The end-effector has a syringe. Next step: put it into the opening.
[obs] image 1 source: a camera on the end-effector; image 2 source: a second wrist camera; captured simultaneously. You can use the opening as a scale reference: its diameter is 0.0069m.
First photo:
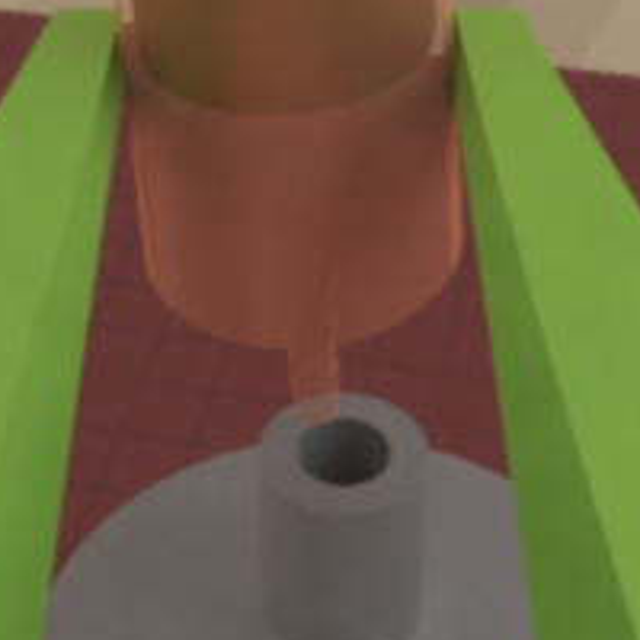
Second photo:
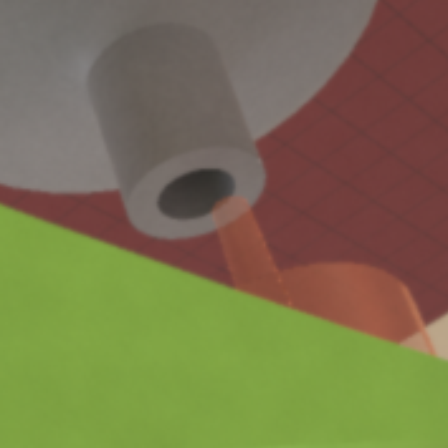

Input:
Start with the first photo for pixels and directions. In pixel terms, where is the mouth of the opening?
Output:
(343, 451)
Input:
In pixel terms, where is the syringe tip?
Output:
(316, 409)
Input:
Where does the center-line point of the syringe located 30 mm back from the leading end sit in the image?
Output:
(288, 59)
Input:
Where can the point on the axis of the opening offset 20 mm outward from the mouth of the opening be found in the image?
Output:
(345, 214)
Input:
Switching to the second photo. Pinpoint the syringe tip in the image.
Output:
(229, 208)
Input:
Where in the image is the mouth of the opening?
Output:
(196, 194)
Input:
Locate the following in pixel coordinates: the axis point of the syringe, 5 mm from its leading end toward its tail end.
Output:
(246, 253)
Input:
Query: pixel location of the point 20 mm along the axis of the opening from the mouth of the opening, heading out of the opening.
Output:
(266, 392)
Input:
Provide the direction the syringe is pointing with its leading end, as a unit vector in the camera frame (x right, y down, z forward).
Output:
[-0.30, -0.84, 0.46]
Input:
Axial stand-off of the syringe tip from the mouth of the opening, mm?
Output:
2.6 mm
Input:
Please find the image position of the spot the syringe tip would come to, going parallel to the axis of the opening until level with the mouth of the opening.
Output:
(220, 184)
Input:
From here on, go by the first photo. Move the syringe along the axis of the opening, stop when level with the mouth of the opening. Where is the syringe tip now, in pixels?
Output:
(316, 439)
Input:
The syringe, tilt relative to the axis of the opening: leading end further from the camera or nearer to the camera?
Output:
further
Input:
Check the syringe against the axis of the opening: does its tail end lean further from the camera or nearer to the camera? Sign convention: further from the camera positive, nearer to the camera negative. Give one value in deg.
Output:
-4
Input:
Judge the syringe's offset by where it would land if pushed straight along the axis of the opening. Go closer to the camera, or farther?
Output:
Closer.
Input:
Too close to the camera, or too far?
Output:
Too far.
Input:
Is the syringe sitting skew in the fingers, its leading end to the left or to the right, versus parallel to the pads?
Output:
right
